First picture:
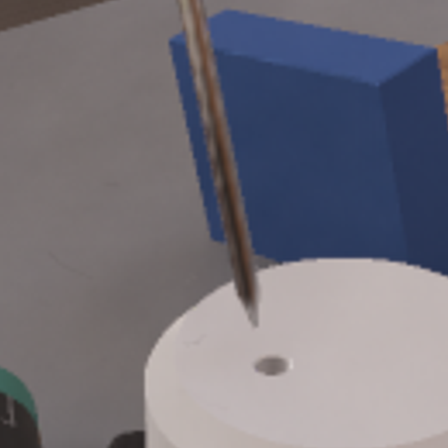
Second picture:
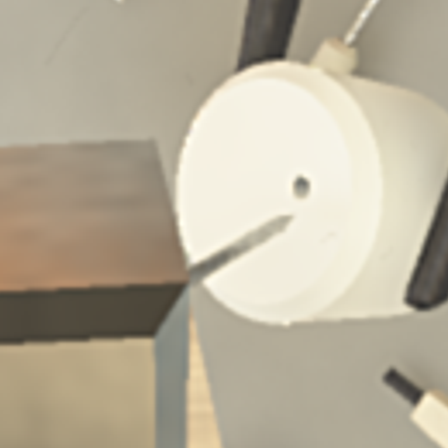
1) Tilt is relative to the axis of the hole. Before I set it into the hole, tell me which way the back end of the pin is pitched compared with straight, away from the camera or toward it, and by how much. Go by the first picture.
Away from the camera by 18°

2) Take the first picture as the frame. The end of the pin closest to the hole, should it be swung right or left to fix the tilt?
It should be swung left.

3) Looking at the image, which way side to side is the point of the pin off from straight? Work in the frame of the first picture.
Right

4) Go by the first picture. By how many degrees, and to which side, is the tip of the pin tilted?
10° to the right

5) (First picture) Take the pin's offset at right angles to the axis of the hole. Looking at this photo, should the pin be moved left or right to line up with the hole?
It should be moved right.

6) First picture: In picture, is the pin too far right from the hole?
No

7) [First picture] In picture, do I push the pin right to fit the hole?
Yes

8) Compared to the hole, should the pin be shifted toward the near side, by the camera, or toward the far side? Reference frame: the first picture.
Toward the near side, 3 mm.

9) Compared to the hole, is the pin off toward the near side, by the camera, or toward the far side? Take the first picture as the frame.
Toward the far side, 3 mm.
